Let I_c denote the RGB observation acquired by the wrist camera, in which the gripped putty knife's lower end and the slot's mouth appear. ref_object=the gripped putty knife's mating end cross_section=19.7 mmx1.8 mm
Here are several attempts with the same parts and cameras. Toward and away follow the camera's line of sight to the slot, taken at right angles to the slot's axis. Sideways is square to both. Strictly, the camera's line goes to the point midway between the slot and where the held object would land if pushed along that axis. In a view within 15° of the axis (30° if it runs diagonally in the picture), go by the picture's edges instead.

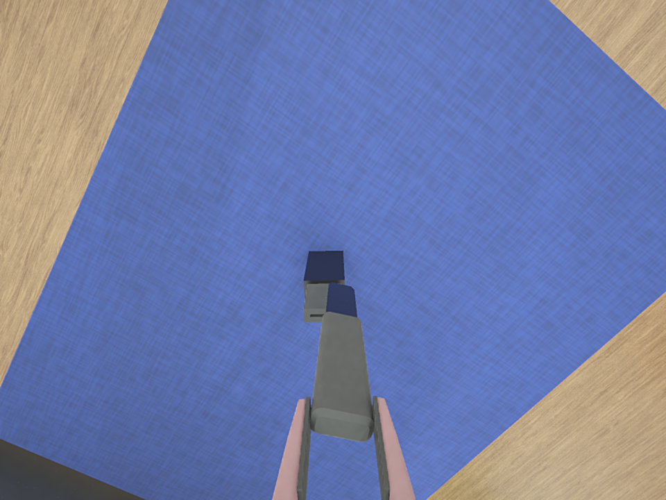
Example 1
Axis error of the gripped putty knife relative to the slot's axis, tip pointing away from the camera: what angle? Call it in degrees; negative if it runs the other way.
8

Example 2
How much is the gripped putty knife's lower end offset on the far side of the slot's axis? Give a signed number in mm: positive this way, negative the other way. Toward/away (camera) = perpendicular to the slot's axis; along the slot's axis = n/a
-27.9
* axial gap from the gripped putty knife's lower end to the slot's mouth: 0.5 mm

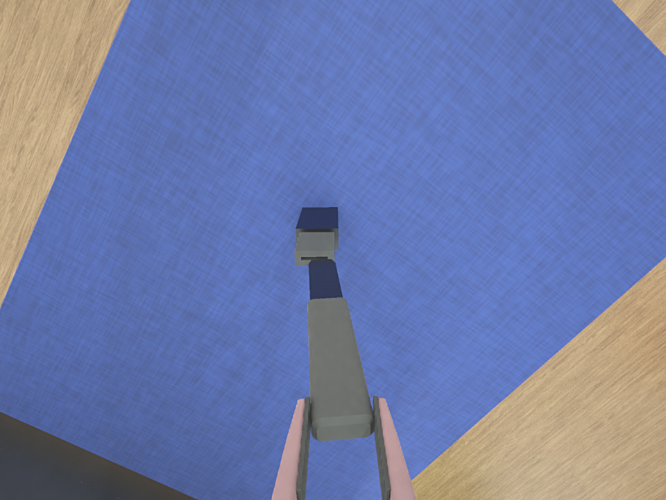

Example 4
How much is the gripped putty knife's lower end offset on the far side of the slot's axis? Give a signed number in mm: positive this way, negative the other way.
-1.9
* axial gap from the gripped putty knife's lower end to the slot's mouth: 6.2 mm

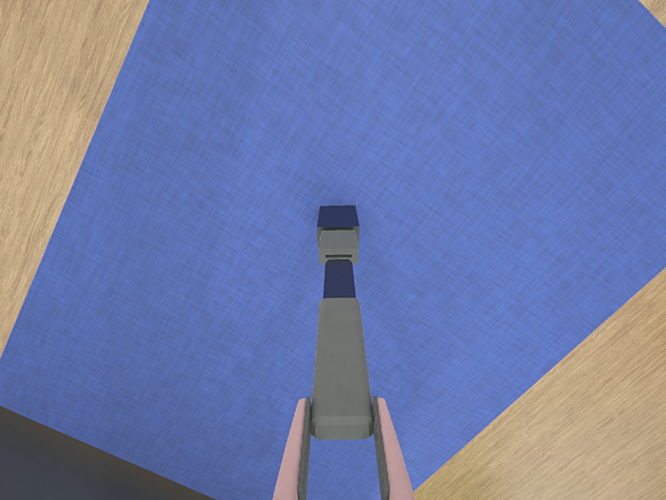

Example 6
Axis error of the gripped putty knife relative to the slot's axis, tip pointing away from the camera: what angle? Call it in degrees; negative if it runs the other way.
0

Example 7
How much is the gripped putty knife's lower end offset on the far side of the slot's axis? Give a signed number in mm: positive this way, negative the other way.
0.0
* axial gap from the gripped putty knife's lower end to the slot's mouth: 6.7 mm

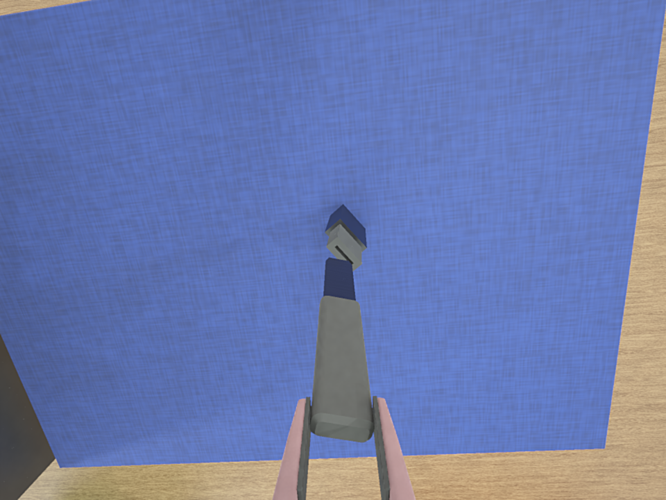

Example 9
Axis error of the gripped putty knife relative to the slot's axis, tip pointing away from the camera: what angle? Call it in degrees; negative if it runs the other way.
-3

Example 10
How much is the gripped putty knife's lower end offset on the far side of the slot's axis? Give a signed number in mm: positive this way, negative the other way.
-4.0

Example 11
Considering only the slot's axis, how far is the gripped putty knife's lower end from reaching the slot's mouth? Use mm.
Can't tell exactly from this far: about 3 to 33 mm. A closer look would help.

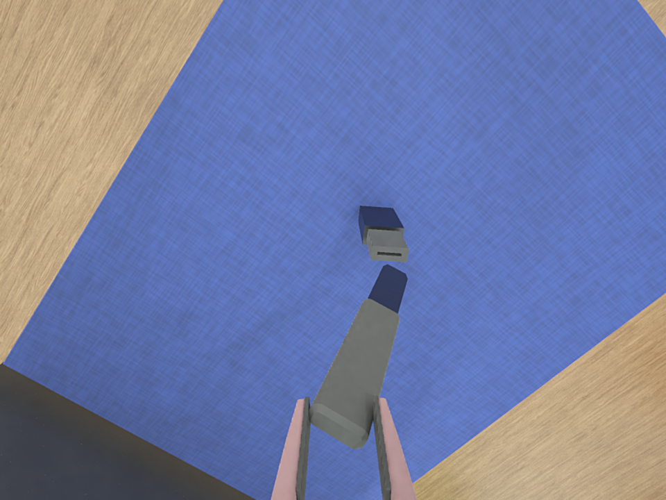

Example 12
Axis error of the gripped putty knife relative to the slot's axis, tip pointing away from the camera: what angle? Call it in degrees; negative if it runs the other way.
8

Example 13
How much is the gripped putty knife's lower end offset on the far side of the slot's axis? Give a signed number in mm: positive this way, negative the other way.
-2.0
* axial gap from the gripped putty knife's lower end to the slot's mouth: 34.9 mm

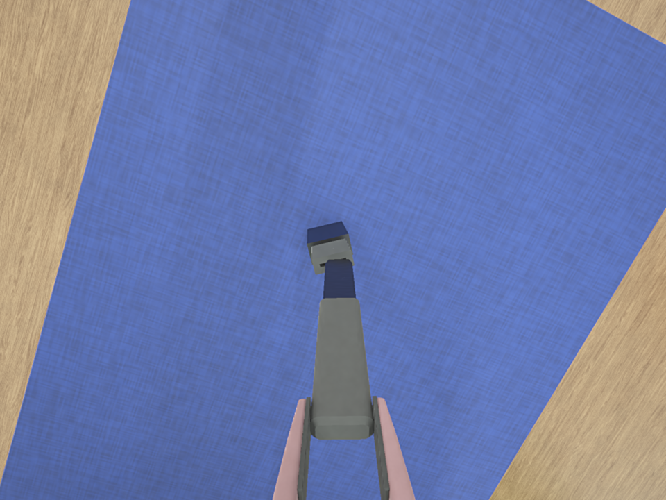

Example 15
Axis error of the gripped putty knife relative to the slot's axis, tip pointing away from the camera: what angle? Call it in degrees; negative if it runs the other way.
-7

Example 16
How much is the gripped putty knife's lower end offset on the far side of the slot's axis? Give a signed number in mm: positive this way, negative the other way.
-1.5

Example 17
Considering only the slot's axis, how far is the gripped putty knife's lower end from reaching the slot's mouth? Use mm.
Can't tell exactly from this far: about 0 to 11 mm. A closer look would help.

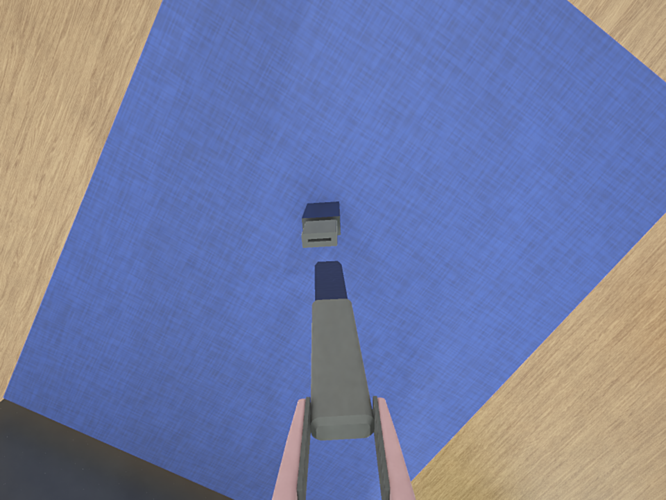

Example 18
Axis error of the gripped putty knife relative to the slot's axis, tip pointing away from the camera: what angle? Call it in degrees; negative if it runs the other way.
-2

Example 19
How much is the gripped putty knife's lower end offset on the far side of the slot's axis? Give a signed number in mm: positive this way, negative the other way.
1.8

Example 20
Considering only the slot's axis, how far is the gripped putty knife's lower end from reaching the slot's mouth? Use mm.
Can't tell exactly from this far: about 24 to 57 mm. A closer look would help.

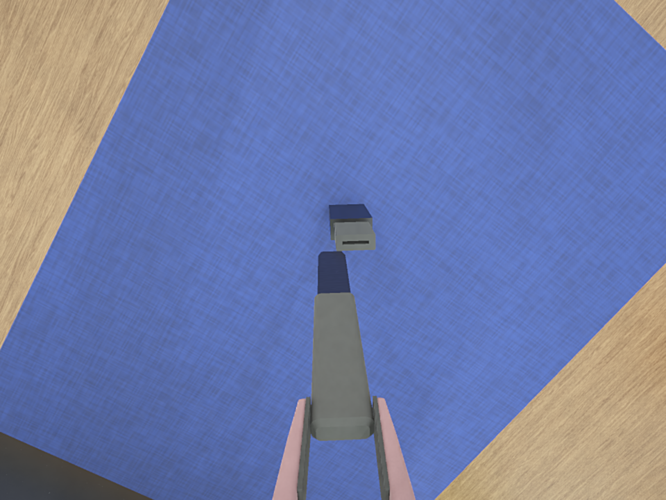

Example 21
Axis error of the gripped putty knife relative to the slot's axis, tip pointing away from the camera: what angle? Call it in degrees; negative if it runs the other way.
-7

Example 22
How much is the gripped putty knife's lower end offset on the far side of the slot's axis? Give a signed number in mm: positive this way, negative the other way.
0.3

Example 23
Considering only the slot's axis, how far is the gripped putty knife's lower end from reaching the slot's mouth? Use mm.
Can't tell exactly from this far: about 0 to 20 mm. A closer look would help.
